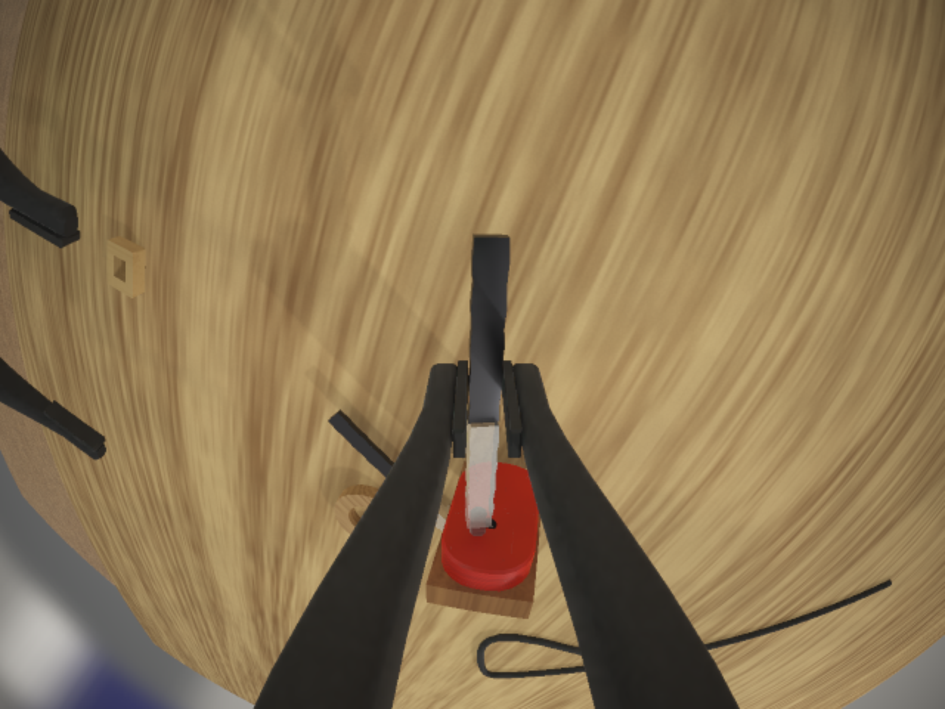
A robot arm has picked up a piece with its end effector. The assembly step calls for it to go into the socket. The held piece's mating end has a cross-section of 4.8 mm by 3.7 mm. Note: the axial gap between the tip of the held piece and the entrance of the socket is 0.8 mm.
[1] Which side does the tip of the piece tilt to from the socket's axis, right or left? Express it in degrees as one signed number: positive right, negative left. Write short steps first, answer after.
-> Tip at [477, 533]
50 mm back along its center line: [484, 398]
If it were straight, that would be at [491, 392]
The difference has a component of 6.2 px left
At about 4.36 px/mm, that's 6.2 / 4.36 = 1.4 mm
Its rear end leans asin(1.4 / 50) = 2° that way, so its tip points right
=> 2

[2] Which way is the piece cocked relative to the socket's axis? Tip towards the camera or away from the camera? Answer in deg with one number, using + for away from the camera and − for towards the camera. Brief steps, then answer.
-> If it were straight, the piece would be seen about 40° from end-on
It's seen about 37° from end-on
Its rear end leans 40 - 37 = 3° towards the camera, so its tip points away from the camera
=> 3

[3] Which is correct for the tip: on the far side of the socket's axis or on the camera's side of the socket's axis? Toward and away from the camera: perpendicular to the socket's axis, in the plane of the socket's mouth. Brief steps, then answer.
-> Tip at [477, 533], socket at [488, 524]
Gap along the axis ≈ 0.8 mm
Pushed straight in, it lands at [477, 535]
Its miss has a component of 12.5 px towards the camera
Scale that way ≈ 2.41 px/mm
Offset = 12.5 / 2.41 = 5.2 mm
=> camera's side

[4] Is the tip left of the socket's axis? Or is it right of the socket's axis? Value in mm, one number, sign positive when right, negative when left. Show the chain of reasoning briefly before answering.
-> Tip at [477, 533], socket at [488, 524]
Gap along the axis ≈ 0.8 mm
Pushed straight in, it lands at [477, 535]
Its miss has a component of 9.4 px left
Scale that way ≈ 3.28 px/mm
Offset = 9.4 / 3.28 = 2.9 mm
=> -2.9

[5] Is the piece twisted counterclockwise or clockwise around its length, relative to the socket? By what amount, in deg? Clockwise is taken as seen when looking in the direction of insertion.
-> Can't tell exactly from this view: probably between 10 degrees clockwise and 21 degrees counterclockwise. I'd look again from closer, or from another side.

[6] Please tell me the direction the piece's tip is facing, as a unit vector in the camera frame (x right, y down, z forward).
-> [-0.03, 0.88, 0.48]

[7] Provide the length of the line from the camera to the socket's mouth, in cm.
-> 13.6 cm
